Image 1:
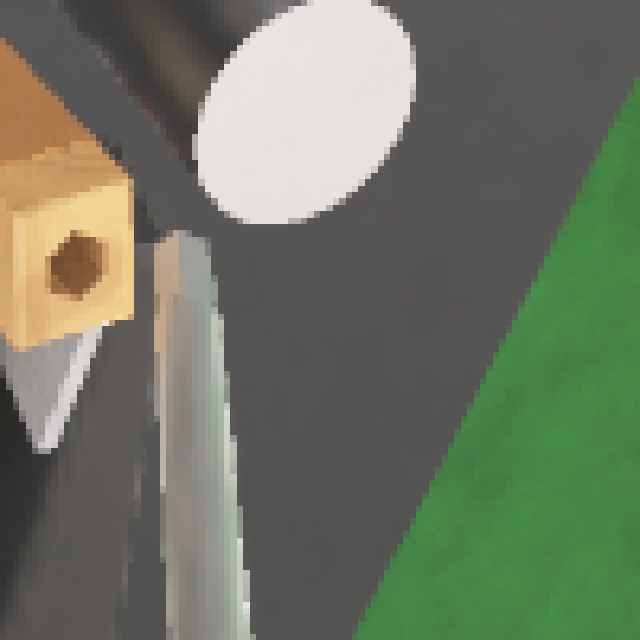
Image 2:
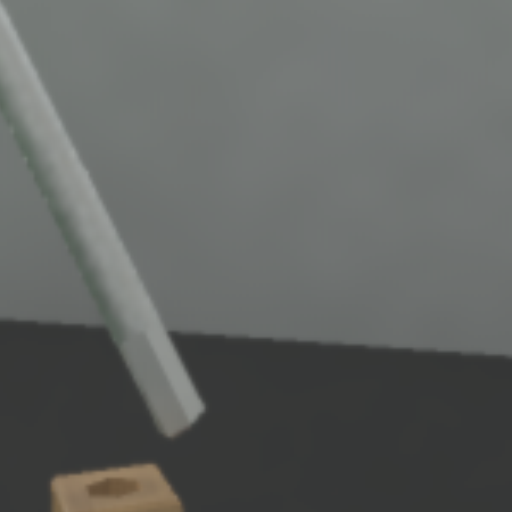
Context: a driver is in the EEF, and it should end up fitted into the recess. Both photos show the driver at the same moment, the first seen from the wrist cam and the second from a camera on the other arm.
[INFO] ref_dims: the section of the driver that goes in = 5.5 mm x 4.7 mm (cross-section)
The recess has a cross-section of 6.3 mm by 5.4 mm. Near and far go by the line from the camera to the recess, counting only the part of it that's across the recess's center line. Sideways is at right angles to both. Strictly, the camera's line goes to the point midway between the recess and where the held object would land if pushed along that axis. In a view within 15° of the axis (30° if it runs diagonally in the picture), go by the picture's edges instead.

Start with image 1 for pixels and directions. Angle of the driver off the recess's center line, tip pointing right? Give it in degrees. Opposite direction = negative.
19
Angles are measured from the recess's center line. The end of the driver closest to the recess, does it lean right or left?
It leans right.
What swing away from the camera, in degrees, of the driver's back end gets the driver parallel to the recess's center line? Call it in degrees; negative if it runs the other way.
16
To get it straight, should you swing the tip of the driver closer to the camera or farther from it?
closer
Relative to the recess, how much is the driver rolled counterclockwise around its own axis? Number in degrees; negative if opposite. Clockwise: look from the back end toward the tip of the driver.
7
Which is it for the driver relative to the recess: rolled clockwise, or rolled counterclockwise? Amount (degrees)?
7° counterclockwise
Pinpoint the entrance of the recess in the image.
[76, 266]
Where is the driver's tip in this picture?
[182, 257]
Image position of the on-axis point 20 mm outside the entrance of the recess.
[180, 395]
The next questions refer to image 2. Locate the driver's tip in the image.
[183, 423]
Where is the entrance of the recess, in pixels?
[113, 487]
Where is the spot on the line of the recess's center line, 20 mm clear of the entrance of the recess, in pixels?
[96, 264]
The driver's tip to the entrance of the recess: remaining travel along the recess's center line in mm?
4.4 mm
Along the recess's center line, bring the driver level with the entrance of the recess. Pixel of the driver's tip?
[188, 474]
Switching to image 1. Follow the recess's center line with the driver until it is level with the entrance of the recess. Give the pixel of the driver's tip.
[159, 232]
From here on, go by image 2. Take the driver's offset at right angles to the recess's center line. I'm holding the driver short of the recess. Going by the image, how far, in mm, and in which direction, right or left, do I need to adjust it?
7.9 mm, left
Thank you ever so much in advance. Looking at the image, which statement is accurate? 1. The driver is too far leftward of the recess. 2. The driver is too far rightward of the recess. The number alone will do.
2
